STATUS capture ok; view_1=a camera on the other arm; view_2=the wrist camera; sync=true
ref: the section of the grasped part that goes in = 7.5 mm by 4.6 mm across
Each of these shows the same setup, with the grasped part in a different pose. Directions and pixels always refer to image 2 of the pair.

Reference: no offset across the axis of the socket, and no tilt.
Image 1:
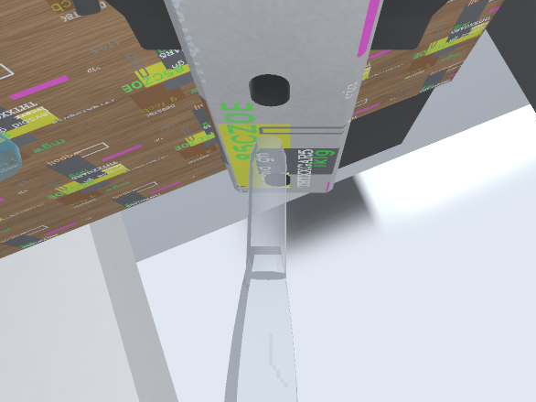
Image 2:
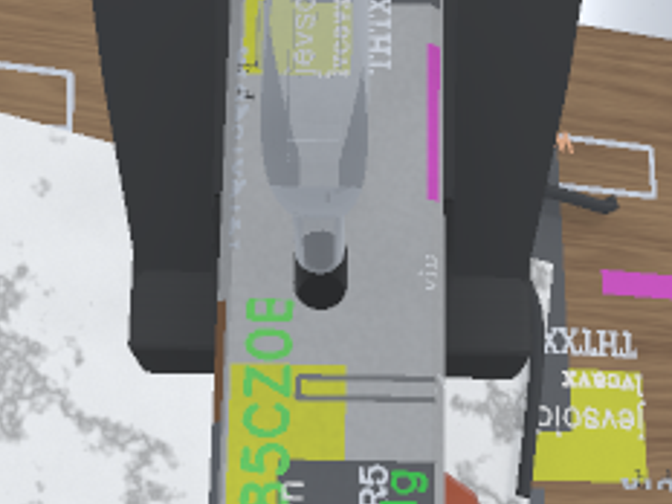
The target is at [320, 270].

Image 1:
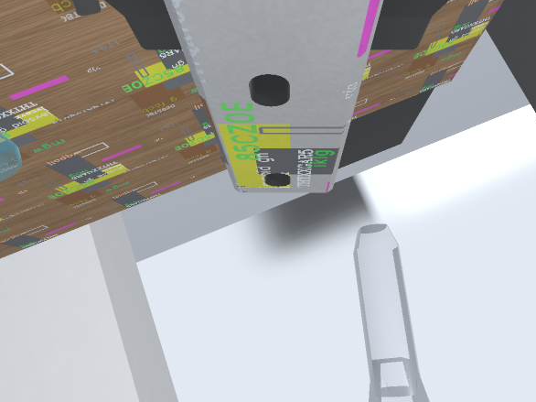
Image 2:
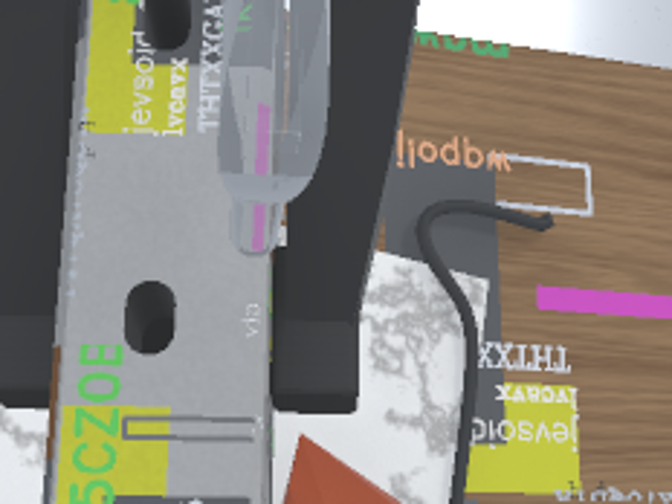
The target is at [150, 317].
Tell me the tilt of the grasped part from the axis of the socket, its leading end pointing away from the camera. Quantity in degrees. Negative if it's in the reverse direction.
2.8
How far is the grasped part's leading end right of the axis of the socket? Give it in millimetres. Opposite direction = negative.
12.6
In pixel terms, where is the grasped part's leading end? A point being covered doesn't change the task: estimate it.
[254, 227]
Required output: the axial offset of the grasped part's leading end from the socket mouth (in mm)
20.0 mm
